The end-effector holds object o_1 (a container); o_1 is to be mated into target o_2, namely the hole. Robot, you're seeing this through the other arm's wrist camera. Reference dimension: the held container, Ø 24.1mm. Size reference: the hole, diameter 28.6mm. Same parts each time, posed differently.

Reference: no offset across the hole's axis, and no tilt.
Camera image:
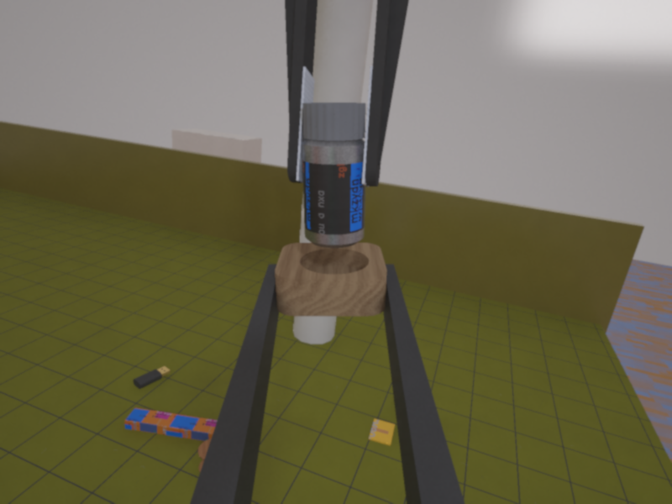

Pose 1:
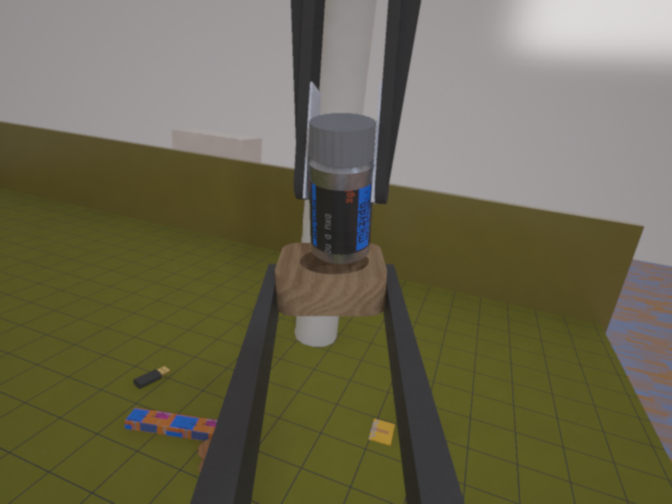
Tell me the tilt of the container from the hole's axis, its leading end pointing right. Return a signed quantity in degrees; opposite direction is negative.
-1

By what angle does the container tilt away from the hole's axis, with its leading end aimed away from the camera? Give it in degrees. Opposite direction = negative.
+12

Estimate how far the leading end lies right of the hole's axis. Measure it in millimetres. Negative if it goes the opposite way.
+2.4

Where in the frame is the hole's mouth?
[334, 260]

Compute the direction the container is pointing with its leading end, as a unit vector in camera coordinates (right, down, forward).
[-0.01, 0.84, 0.54]

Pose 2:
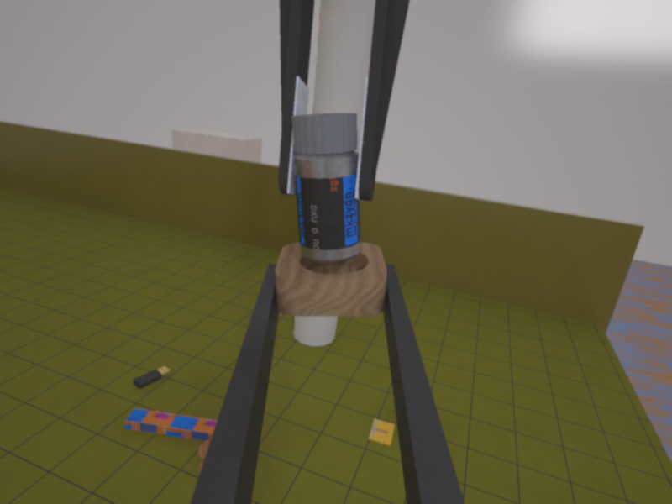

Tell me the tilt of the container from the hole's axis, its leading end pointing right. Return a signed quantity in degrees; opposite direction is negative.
+2

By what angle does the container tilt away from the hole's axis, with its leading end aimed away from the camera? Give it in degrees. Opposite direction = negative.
0

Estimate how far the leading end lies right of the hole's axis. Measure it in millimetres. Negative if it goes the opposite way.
-1.4

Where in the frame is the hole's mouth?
[334, 260]

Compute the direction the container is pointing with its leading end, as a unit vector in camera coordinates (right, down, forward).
[0.04, 0.94, 0.35]

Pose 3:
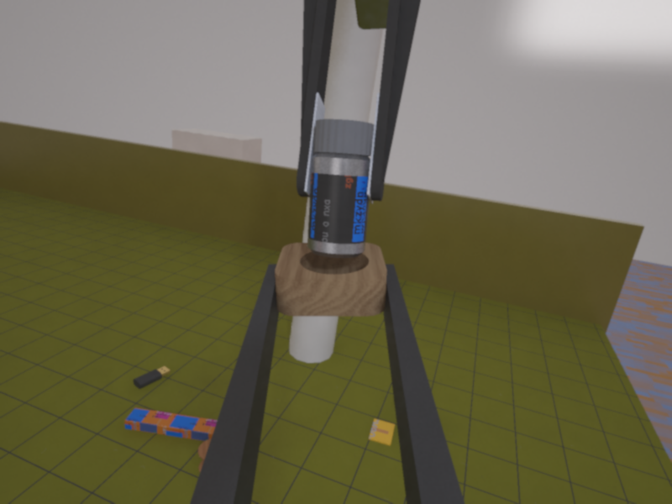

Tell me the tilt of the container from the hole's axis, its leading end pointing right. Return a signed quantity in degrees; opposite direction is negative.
-4

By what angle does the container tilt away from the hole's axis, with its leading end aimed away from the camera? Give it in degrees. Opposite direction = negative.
-10

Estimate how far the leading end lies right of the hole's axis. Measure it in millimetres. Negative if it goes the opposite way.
+0.5

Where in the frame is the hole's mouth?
[334, 260]

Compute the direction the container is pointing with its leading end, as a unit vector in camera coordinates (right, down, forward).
[-0.07, 0.98, 0.20]

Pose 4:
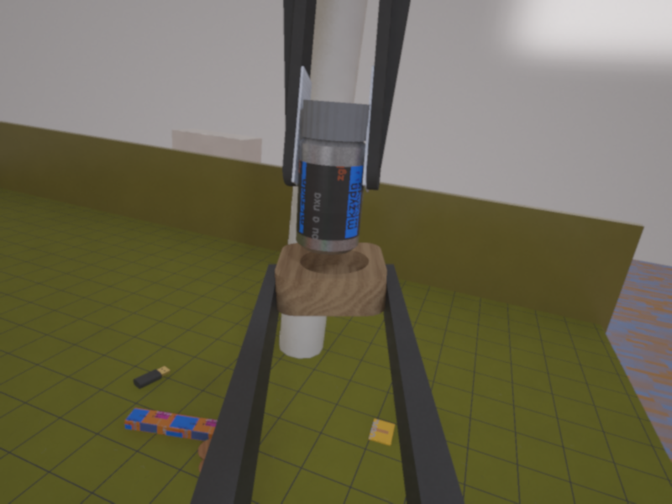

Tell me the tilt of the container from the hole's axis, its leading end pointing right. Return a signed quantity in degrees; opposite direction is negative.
-4

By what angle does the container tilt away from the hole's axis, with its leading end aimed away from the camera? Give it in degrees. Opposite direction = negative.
-1

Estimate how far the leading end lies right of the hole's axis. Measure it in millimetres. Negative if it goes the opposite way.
-3.0

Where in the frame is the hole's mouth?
[334, 260]

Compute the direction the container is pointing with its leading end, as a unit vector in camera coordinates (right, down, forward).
[-0.07, 0.94, 0.34]

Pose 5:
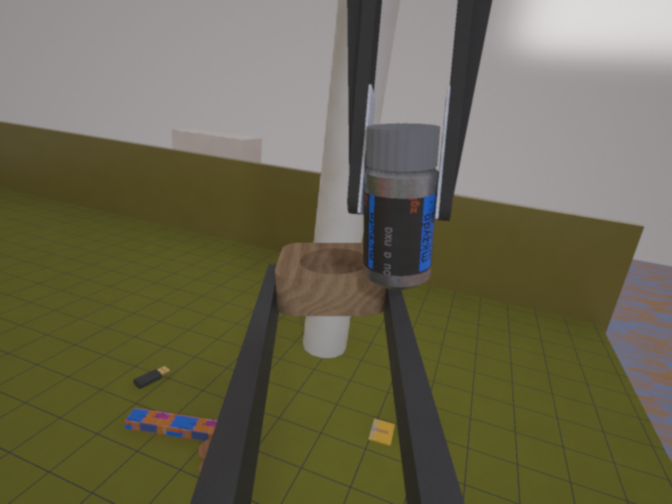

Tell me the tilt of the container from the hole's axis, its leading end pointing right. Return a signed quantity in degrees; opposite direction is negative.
+1

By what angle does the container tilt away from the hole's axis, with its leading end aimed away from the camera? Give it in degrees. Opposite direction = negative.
+1

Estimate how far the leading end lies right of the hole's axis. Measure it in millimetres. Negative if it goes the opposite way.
+23.9

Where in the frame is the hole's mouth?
[334, 260]

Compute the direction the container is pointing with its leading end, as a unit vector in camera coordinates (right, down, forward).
[0.01, 0.93, 0.37]

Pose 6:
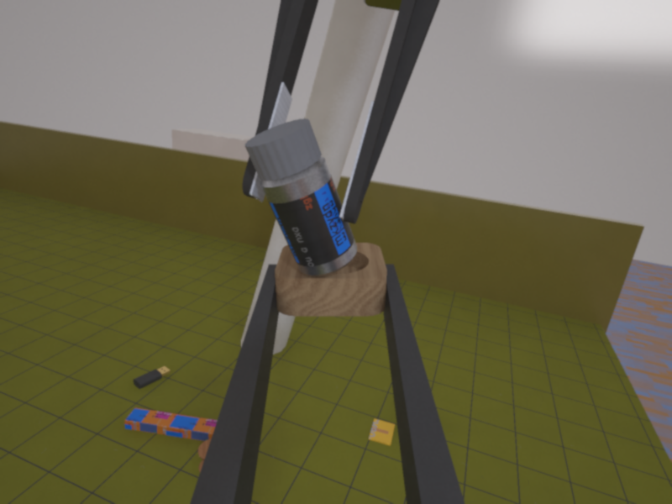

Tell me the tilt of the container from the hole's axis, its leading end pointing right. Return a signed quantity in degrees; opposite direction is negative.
+19

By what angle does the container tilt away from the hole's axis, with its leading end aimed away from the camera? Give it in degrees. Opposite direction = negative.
+9

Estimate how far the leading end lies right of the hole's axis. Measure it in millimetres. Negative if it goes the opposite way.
-2.1

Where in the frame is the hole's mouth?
[334, 260]

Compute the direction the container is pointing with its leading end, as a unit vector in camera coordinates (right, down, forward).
[0.32, 0.82, 0.47]

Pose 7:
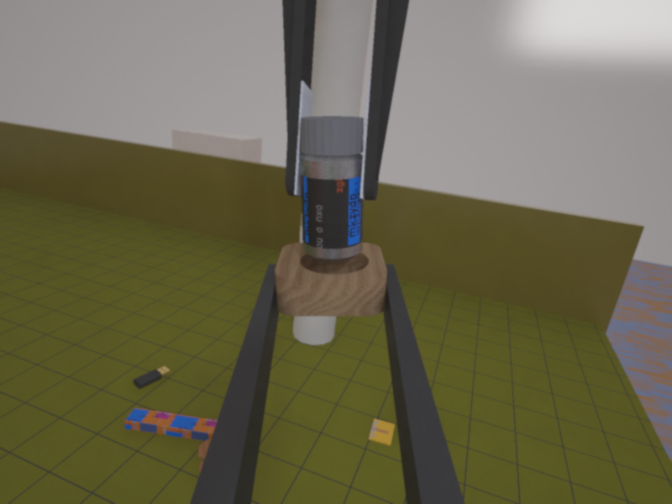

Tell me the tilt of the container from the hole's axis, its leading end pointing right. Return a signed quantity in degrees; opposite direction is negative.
0

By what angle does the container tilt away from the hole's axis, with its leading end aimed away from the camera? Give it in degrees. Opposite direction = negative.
0

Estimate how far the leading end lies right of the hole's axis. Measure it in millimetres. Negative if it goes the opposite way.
-0.7

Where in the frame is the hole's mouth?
[334, 260]

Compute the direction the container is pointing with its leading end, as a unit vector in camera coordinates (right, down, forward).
[0.00, 0.93, 0.36]
